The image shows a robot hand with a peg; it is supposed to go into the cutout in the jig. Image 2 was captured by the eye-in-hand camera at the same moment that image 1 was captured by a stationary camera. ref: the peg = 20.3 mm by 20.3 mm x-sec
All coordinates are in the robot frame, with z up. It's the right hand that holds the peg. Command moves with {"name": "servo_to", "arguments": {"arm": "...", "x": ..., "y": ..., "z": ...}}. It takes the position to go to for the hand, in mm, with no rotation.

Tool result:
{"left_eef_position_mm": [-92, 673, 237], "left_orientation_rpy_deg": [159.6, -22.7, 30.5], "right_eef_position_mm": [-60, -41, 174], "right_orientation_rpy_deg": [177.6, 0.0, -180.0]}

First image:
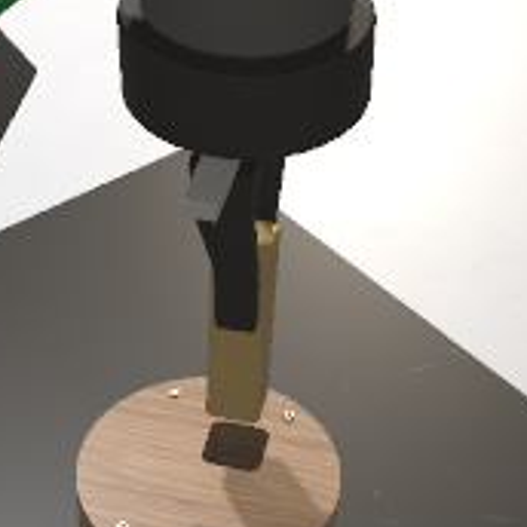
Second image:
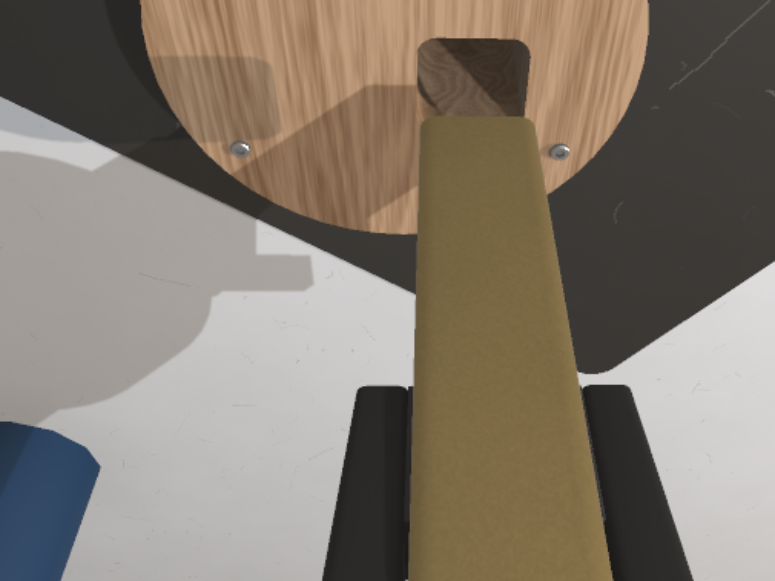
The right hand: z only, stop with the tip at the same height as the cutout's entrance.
{"name": "servo_to", "arguments": {"arm": "right", "x": -60, "y": -41, "z": 150}}
